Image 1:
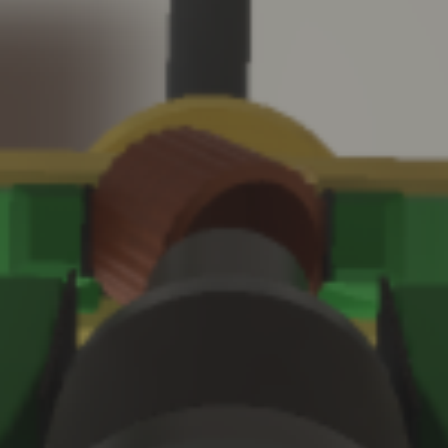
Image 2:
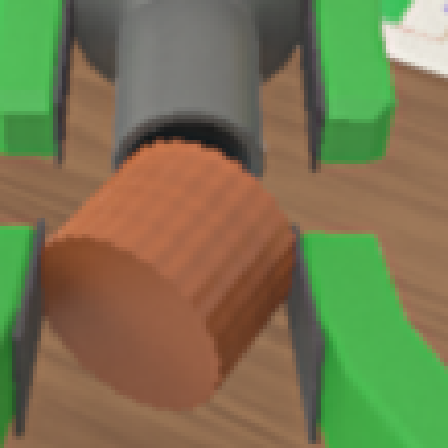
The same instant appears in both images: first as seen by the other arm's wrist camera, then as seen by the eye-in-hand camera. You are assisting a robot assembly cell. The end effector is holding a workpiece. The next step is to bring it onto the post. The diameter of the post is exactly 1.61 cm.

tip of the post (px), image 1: [226, 304]
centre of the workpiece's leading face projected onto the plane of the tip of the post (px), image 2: [207, 172]
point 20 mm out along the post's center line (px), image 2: [188, 321]
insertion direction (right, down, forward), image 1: [-0.01, 0.33, -0.94]
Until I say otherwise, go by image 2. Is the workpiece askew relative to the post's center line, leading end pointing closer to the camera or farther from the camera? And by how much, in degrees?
farther, 6 degrees
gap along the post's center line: 7.5 mm
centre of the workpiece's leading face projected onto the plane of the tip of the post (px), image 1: [248, 295]
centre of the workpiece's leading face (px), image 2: [208, 227]
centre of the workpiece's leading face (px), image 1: [247, 263]
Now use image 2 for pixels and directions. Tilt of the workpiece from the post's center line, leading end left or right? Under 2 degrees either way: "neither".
right
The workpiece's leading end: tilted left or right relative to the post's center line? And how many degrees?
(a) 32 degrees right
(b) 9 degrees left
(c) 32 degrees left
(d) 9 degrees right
a
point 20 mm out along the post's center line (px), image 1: [226, 224]
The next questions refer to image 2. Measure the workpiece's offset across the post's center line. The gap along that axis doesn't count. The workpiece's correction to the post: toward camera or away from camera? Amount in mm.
Toward camera, 1.1 mm.
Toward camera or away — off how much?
1.1 mm away from the camera.
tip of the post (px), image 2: [188, 165]
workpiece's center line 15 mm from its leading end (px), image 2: [126, 322]
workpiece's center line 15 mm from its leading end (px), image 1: [172, 221]
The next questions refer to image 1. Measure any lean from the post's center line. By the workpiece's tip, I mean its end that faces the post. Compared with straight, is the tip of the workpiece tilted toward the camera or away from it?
The tip is tilted 3° toward the camera.
